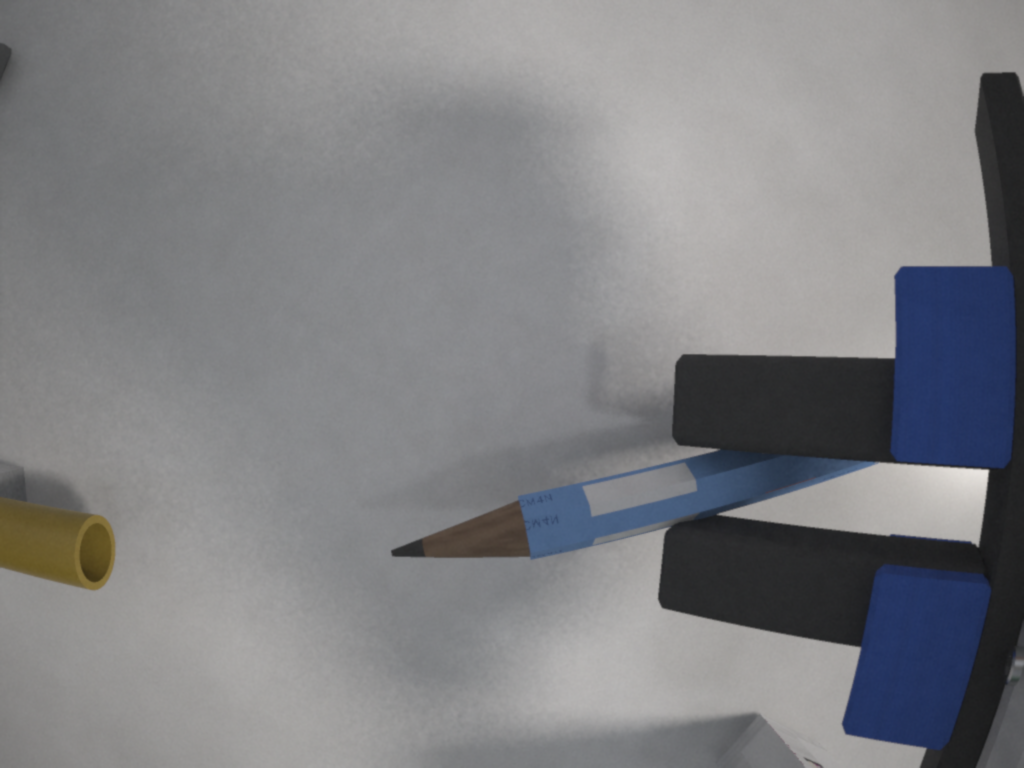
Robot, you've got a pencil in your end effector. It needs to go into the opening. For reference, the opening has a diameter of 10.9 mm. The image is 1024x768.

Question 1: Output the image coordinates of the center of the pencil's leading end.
(391, 553)
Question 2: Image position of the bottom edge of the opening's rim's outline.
(93, 582)
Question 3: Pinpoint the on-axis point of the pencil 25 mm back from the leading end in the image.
(551, 522)
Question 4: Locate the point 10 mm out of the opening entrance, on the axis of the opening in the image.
(140, 560)
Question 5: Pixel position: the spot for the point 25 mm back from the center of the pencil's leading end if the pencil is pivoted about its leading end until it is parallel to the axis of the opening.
(553, 558)
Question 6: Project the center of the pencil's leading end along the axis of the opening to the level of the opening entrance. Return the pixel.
(86, 518)
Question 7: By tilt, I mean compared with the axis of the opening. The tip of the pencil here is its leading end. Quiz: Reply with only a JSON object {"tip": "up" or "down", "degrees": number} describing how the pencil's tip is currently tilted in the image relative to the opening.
{"tip": "down", "degrees": 12.6}
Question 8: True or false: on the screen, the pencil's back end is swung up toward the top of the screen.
True
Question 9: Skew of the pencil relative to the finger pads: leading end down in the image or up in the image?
down
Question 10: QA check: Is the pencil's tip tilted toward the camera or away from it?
The tip is tilted 5.1° away from the camera.
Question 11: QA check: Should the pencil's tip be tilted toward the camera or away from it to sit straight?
The tip should be tilted 5.1° toward the camera.
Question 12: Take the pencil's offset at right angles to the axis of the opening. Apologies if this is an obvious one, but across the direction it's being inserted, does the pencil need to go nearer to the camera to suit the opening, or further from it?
further
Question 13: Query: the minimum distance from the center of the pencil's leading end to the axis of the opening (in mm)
7.2
